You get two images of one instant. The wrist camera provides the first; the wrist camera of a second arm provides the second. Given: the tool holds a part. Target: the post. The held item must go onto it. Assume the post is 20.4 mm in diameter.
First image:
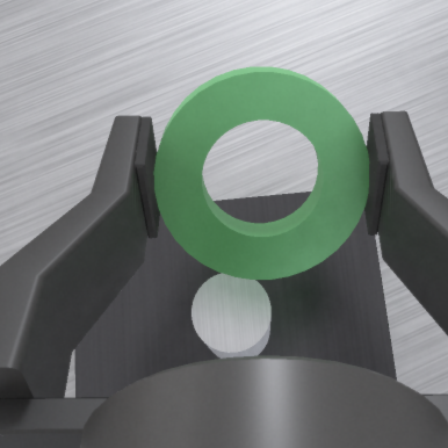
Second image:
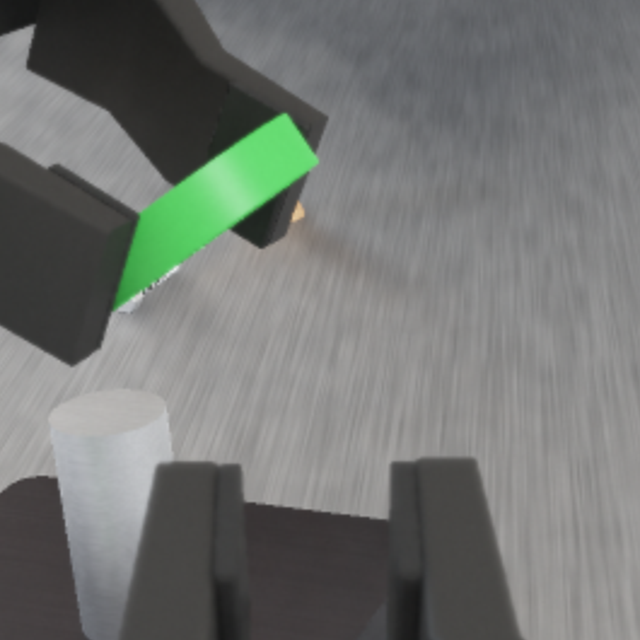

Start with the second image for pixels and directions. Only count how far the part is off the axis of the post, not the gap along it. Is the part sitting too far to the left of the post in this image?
No
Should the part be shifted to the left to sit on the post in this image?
Yes
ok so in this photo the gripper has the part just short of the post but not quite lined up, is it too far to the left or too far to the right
too far to the right
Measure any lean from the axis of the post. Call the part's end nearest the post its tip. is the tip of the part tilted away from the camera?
no
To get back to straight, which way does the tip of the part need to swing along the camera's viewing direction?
Away from the camera
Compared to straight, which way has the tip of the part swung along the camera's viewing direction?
Toward the camera
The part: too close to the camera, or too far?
Too close
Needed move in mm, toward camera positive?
-22.6 mm
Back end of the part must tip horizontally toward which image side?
Right
